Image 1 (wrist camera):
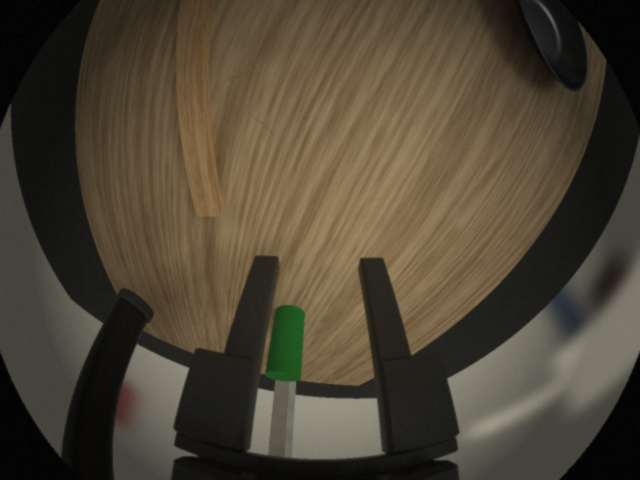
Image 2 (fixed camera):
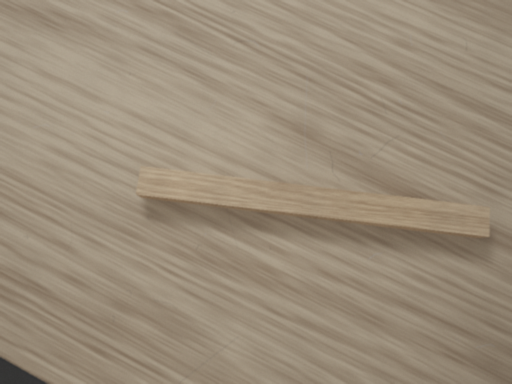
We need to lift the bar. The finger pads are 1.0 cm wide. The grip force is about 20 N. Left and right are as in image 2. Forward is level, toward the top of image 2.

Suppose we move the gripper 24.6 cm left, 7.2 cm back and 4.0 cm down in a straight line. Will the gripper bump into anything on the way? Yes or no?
No
